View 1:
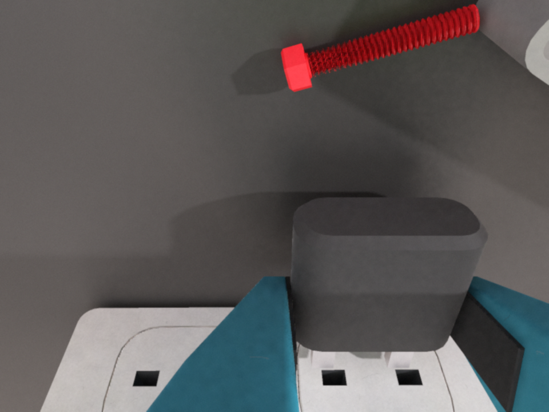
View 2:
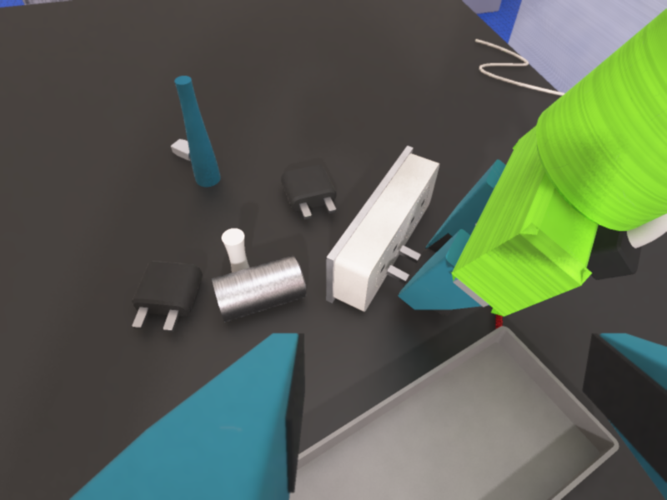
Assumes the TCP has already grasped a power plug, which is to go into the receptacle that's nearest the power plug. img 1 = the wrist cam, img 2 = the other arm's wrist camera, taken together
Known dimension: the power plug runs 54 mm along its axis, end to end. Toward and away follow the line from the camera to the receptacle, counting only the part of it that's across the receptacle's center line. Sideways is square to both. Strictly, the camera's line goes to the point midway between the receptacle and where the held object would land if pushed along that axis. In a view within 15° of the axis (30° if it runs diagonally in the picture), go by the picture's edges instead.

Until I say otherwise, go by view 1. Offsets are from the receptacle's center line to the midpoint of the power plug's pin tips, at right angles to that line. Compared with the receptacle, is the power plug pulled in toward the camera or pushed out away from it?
Pushed out

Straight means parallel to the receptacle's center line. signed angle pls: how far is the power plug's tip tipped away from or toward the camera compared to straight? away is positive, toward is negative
-7°

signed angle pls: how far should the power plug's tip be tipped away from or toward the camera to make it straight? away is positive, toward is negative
+7°

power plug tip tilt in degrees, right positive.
3

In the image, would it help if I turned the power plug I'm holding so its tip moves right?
No

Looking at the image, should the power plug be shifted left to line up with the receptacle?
No
